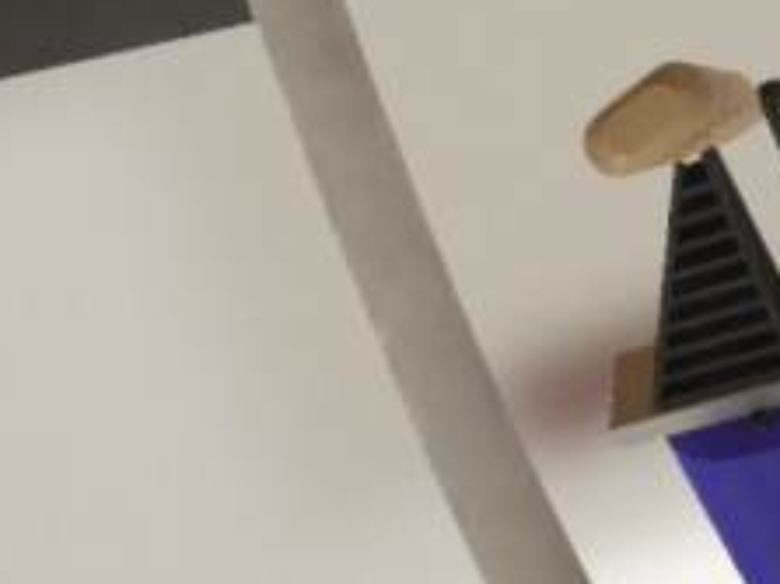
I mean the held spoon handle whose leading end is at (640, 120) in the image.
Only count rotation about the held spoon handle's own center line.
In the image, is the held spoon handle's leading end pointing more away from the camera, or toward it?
toward

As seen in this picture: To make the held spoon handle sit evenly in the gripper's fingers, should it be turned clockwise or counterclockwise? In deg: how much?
clockwise, 18°

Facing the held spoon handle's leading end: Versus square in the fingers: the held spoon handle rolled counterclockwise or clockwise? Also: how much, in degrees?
counterclockwise, 18°
